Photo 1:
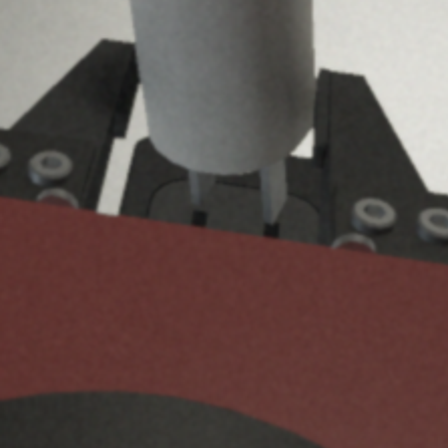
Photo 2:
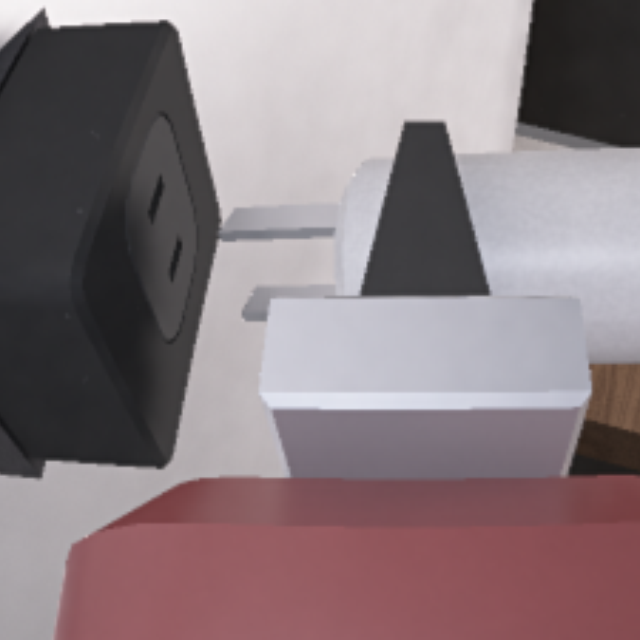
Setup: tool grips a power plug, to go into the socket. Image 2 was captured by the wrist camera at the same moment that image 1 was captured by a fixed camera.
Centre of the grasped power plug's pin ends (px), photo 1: (239, 202)
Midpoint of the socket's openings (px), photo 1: (234, 230)
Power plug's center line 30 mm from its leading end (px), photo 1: (226, 60)
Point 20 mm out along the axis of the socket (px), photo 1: (248, 139)
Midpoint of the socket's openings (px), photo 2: (166, 230)
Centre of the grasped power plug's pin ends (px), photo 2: (237, 265)
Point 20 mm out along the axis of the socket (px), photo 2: (303, 231)
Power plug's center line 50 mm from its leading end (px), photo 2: (614, 255)
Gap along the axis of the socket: 11.5 mm
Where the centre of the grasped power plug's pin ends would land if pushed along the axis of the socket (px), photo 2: (157, 263)
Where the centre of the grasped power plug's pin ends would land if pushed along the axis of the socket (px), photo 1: (231, 253)
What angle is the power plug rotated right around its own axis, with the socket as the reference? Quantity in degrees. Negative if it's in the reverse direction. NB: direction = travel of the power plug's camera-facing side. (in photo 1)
-18
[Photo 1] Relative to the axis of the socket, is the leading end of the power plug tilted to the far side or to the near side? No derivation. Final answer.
Far side
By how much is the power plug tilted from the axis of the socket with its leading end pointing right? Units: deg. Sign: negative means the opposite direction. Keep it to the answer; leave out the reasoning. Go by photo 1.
+10
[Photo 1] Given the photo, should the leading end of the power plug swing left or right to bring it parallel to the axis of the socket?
Left
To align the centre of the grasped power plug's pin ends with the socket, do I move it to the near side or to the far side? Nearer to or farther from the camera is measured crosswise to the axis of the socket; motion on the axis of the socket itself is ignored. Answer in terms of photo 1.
Far side
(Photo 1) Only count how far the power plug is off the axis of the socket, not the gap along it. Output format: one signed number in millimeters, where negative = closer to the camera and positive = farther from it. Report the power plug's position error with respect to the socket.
-6.2
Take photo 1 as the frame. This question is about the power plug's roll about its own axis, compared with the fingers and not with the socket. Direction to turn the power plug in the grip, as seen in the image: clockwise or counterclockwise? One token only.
counterclockwise
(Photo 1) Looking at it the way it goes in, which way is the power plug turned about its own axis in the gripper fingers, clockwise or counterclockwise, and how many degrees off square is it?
17° clockwise
